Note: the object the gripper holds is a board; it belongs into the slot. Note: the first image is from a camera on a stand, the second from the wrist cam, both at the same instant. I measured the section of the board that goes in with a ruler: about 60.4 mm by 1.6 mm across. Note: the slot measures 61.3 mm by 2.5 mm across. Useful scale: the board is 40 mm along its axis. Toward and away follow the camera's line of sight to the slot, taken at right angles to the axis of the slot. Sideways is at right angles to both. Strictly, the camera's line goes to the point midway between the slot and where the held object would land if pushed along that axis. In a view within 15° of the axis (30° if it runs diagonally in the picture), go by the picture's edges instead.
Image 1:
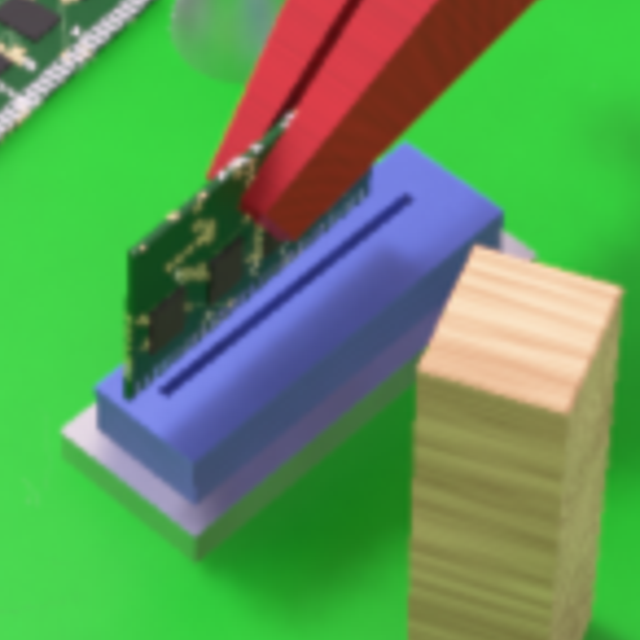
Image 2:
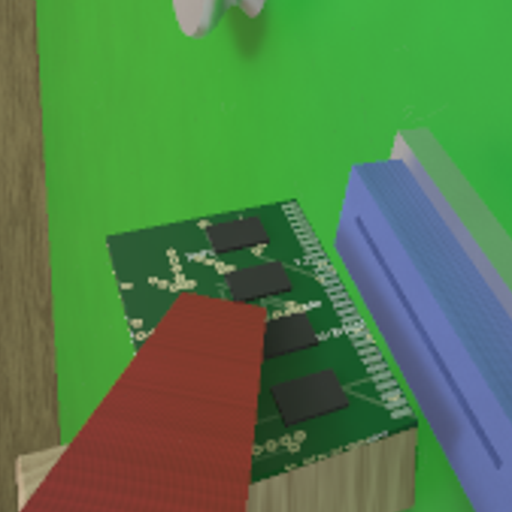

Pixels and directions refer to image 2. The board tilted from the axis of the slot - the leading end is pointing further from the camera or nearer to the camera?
nearer

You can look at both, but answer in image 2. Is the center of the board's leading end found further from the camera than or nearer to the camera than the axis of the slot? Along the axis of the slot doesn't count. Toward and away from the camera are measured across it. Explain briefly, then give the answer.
Image 2: leading end at (349,297), slot at (418,325)
Image 1: leading end at (248,295), slot at (288,293)
Let g be the gap along the axis, d the offset away from image 2's camera, and s the offset downward in image 2
s ≈ -7.8 mm
In image 2 it looks 12.0 mm out along the axis: 0.89 g + 0.45 d + 0.01 s = 12.0
In image 1 it looks -0.3 mm out along the axis: 0.64 g - 0.76 d + 0.1 s = -0.3
Solving: g = 9.7 mm, d = 7.6 mm
Final answer: further

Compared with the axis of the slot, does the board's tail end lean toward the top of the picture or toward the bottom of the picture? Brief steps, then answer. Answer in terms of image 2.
Leading end at (349,297)
30 mm back along its center line: (193,337)
If it were straight, that would be at (194,329)
The difference has a component of 8.0 px toward the bottom of the picture
At about 5.84 px/mm, that's 8.0 / 5.84 = 1.4 mm
Its tail end leans asin(1.4 / 30) = 3° that way, so its leading end points toward the top of the picture
Final answer: down

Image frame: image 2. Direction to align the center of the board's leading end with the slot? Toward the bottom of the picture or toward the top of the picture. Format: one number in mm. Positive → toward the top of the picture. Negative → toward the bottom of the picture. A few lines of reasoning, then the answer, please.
Leading end at (349,297), slot at (418,325)
Gap along the axis ≈ 9.7 mm
Pushed straight in, it lands at (393,288)
Its miss has a component of 41.7 px toward the top of the picture
Scale that way ≈ 5.34 px/mm
Offset = 41.7 / 5.34 = 7.8 mm
Final answer: -7.8

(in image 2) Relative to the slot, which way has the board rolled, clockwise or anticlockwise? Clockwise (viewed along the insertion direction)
anticlockwise

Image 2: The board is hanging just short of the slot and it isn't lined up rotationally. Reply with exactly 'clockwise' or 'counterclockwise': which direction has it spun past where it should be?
counterclockwise
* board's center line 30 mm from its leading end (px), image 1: (256,183)
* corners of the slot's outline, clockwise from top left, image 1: (157,389), (404,192), (415,199), (167,397)
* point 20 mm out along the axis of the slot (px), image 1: (288,216)
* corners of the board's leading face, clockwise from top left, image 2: (297,201), (416,415), (415,422), (297,206)
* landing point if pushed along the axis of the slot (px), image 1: (249,331)

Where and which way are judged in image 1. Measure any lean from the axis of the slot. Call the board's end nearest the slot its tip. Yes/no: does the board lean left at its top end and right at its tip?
no

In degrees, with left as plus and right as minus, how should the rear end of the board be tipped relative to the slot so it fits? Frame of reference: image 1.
+3°

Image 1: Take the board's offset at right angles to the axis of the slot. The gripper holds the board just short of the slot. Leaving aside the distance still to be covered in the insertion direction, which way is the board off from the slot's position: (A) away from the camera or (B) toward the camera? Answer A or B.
B

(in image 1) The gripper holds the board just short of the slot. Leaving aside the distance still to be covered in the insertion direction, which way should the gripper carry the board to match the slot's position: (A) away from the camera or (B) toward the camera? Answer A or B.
A
